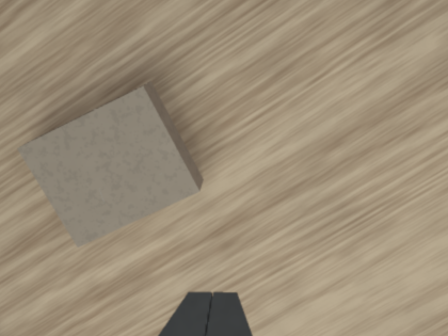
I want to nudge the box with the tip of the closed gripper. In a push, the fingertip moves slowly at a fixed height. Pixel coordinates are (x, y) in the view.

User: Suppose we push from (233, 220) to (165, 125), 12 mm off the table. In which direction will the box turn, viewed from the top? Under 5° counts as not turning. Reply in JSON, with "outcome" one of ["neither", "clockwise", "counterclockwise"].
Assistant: {"outcome": "counterclockwise"}
